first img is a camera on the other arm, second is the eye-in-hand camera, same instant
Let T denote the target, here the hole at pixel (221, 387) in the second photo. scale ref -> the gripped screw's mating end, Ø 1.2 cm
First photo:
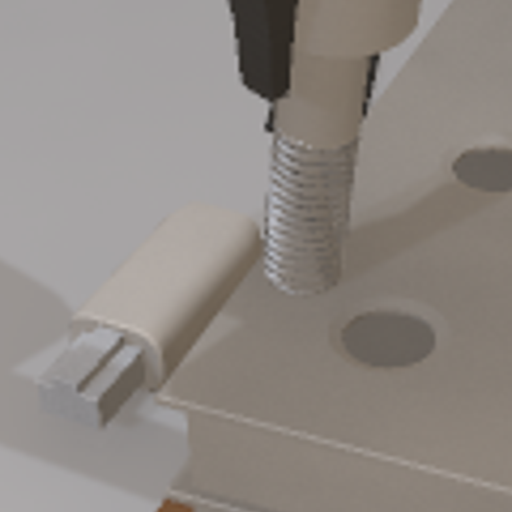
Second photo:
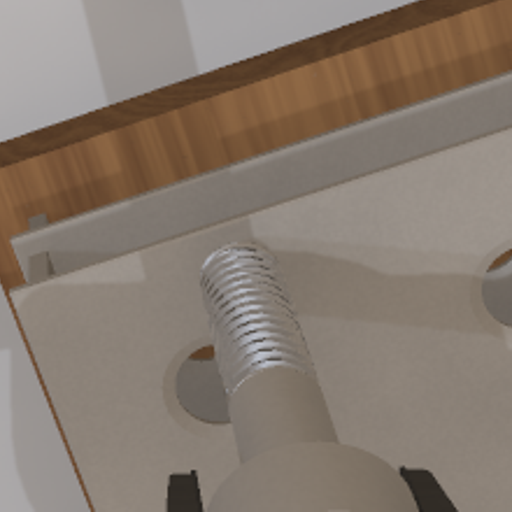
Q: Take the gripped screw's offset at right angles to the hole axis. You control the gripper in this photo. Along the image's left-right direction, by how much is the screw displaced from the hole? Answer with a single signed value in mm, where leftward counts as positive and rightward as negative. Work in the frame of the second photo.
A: -7.7 mm
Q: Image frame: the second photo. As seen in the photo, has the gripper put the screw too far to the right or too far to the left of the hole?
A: It has put it too far to the right.
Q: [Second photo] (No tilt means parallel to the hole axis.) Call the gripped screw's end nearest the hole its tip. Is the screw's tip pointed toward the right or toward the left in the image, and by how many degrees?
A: Toward the right, 3°
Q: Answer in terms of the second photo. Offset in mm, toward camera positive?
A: 16.9 mm
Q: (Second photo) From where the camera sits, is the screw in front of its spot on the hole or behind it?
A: in front
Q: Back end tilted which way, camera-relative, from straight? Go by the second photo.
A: Away from the camera.
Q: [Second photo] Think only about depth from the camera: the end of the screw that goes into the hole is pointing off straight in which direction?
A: Toward the camera
